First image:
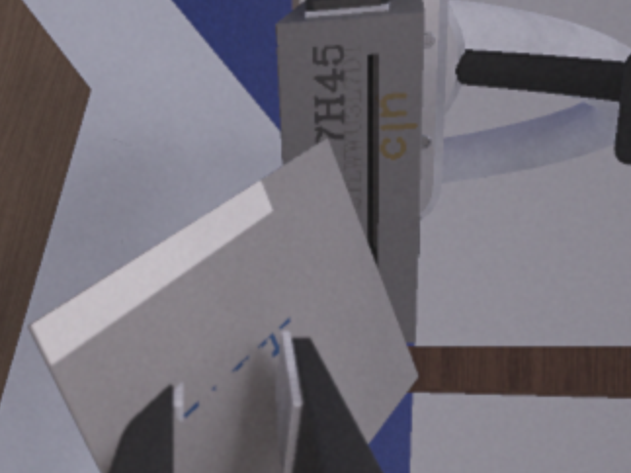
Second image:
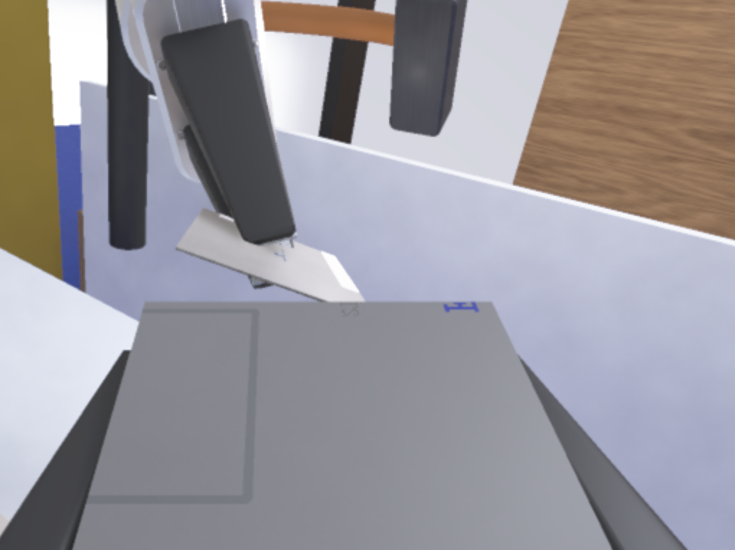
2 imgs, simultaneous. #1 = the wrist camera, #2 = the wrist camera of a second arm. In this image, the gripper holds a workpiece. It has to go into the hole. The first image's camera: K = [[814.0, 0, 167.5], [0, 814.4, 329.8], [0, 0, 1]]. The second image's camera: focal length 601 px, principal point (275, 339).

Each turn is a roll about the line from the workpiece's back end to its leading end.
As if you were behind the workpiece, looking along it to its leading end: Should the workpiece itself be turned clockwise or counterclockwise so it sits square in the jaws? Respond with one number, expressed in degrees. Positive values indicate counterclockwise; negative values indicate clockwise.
-29.1
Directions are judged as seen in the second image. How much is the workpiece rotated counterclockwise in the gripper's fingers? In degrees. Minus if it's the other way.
-29.1
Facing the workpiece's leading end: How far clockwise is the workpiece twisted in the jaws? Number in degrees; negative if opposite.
+29.1
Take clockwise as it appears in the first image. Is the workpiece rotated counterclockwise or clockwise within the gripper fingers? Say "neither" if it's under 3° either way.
Counterclockwise
